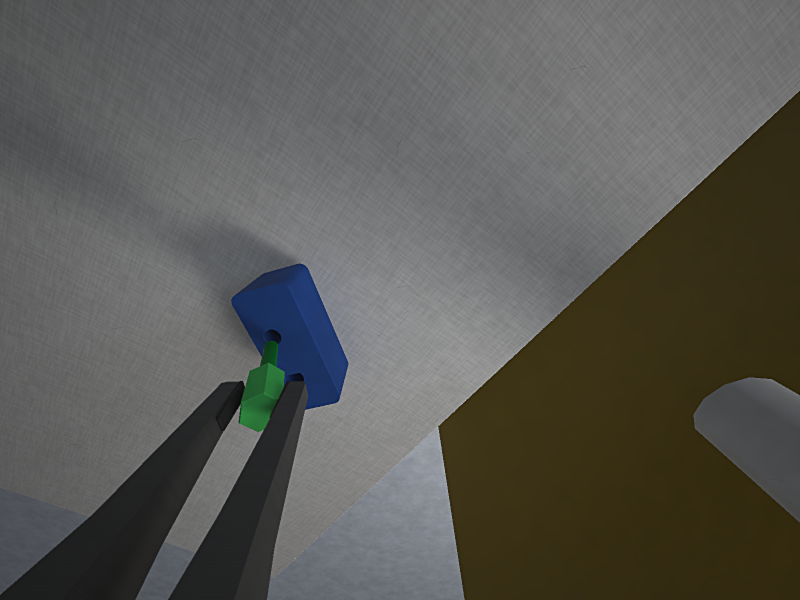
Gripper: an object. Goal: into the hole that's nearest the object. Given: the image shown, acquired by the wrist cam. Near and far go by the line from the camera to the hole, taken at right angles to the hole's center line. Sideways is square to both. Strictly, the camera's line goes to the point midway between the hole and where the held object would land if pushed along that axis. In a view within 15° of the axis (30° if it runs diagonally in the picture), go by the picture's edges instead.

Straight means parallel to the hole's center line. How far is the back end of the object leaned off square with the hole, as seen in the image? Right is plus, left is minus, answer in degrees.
9.6°
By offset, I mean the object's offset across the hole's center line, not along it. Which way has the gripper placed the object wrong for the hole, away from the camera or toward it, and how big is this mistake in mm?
Away from the camera, 3.2 mm.
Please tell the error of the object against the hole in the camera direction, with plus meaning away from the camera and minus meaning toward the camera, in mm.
+3.2 mm
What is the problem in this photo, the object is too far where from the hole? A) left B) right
B
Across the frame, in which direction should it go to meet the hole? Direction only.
left
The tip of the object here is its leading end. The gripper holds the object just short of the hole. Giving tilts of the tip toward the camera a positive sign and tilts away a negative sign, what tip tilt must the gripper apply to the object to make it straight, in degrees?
+20.6°
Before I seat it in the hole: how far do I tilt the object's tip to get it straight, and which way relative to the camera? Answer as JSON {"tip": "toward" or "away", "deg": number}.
{"tip": "toward", "deg": 20.6}
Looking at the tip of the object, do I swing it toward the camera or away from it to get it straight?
Toward
